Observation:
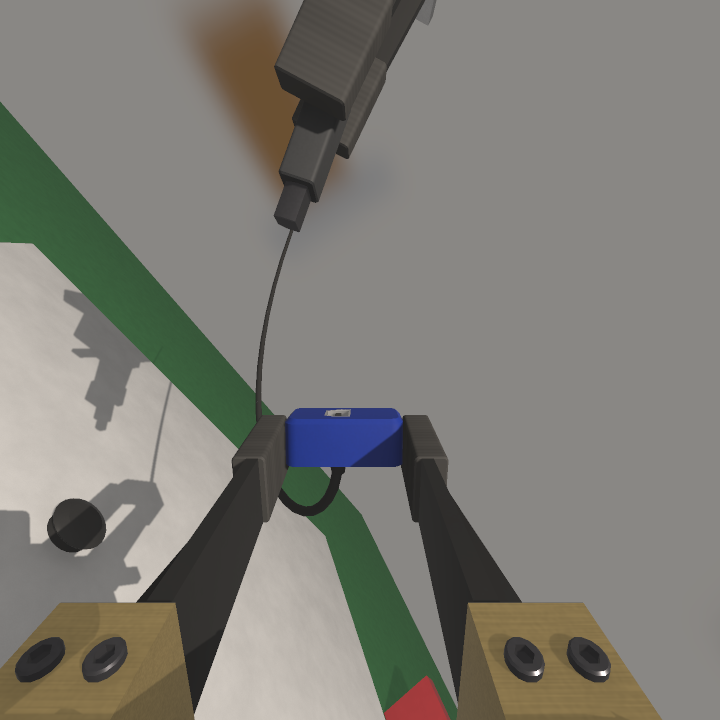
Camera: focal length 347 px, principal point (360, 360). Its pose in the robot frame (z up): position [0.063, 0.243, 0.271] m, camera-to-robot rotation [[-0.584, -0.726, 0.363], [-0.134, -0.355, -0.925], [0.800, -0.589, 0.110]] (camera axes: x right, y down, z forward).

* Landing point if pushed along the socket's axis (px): (290, 422)

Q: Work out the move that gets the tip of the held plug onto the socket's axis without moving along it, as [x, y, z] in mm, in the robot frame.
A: [-3.4, -13.3, 14.2]

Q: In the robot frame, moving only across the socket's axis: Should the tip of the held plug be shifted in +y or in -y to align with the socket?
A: -y
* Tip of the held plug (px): (286, 224)

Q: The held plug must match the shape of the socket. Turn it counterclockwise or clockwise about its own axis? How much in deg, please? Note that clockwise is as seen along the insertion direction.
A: Counterclockwise, 1.6 degrees

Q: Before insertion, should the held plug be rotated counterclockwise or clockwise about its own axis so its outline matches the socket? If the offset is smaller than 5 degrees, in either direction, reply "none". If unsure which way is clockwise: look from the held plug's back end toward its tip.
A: none

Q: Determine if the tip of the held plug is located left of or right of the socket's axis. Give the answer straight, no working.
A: Left

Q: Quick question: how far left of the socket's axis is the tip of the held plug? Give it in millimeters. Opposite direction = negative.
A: +16.6
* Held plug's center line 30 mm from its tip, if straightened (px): (284, 123)
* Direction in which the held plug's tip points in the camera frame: [-0.33, 0.94, -0.04]
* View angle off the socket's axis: 75.9 degrees
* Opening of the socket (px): (337, 413)

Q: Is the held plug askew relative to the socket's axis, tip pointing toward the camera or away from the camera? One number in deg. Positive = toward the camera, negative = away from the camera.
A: +5.1

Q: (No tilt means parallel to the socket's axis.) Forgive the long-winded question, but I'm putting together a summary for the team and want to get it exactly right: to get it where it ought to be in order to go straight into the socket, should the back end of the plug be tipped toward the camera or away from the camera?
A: Toward

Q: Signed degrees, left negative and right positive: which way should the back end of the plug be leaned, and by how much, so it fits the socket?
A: -19.9°

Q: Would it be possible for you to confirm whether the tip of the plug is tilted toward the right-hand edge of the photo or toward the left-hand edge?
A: It is tilted toward the left-hand edge.

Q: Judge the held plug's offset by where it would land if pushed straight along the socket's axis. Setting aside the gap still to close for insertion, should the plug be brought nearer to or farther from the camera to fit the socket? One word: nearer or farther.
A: farther
